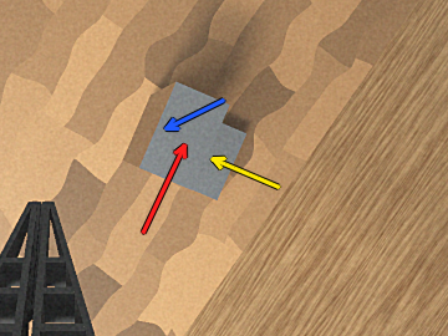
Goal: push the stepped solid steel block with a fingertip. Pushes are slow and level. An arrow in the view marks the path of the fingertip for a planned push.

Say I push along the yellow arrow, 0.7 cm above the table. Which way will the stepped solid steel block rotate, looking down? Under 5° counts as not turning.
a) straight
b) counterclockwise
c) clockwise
a
